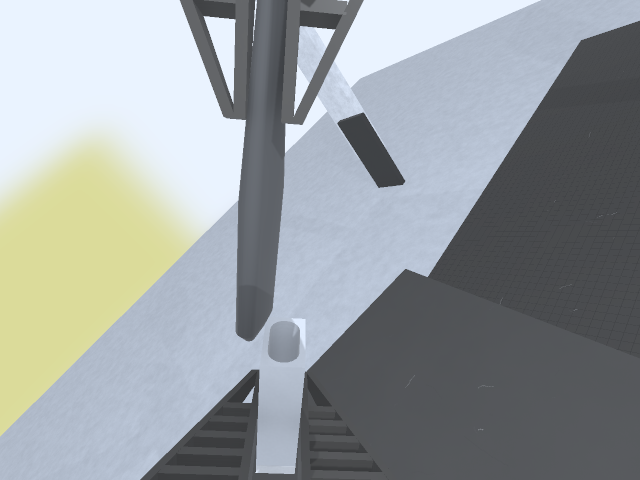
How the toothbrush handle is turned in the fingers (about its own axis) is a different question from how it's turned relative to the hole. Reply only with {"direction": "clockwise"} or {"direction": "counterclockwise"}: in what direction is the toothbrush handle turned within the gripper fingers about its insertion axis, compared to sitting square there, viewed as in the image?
{"direction": "clockwise"}

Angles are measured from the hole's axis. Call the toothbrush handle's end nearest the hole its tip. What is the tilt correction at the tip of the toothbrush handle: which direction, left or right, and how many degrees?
Right, 2°

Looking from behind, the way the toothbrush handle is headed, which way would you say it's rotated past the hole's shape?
Clockwise.

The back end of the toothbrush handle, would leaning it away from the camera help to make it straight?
Yes

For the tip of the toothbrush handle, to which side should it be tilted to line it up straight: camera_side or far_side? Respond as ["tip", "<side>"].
["tip", "camera_side"]

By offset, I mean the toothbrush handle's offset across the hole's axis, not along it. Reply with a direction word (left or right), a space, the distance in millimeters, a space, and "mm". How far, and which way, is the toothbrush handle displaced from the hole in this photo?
left 7.9 mm
